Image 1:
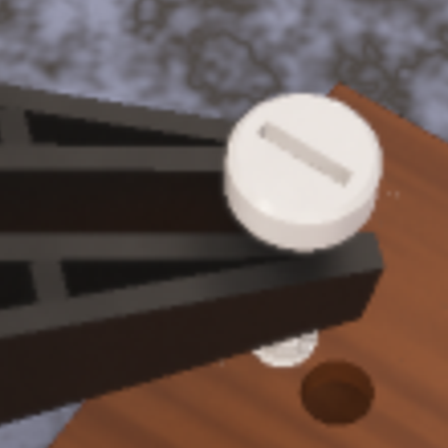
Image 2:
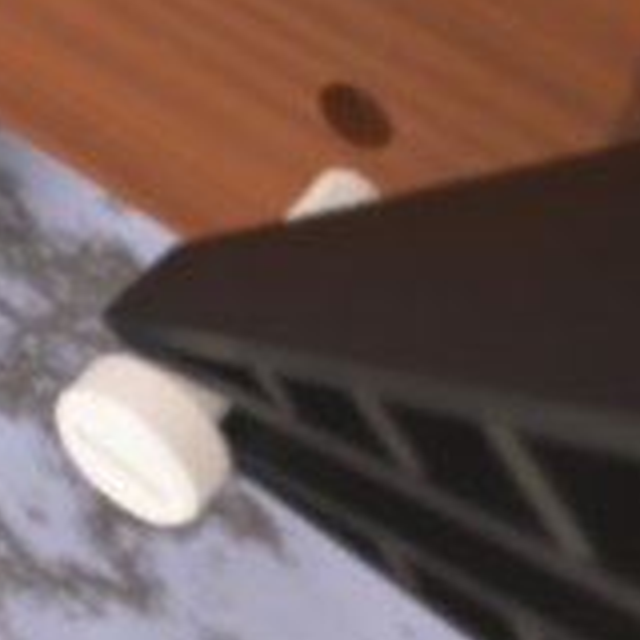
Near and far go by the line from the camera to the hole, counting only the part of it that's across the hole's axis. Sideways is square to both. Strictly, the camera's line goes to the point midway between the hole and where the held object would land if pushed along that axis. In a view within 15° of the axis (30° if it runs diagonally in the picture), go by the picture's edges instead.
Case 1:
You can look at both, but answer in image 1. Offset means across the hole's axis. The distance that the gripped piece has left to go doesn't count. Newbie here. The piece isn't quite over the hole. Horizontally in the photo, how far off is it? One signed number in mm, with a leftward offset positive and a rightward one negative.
+5 mm
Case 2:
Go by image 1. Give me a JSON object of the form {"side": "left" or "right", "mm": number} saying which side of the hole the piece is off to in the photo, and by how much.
{"side": "left", "mm": 5}
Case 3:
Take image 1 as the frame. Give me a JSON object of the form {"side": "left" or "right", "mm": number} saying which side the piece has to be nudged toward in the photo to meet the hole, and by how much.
{"side": "right", "mm": 5}
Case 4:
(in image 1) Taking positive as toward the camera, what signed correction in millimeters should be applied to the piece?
+1 mm
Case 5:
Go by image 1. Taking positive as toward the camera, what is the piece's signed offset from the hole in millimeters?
-1 mm
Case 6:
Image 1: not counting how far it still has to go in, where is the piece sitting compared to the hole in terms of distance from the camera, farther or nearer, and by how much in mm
farther, 1 mm
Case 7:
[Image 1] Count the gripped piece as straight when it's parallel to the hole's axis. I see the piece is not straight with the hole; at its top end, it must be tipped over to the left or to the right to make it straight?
It must be tipped to the left.
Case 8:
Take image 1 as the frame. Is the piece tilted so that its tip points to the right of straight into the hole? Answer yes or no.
no
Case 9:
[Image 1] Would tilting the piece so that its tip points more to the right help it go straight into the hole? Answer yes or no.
yes
